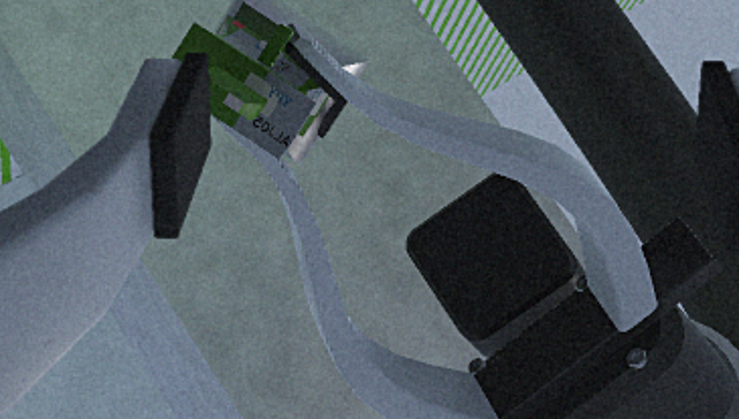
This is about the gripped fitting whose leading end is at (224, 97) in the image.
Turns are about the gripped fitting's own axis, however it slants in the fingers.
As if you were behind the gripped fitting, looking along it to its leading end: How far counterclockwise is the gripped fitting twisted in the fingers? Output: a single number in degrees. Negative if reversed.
-17

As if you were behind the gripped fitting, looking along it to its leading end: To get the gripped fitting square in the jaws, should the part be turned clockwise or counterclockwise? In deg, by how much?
counterclockwise, 17°

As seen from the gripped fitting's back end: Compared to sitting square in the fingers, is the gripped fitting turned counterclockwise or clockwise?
clockwise
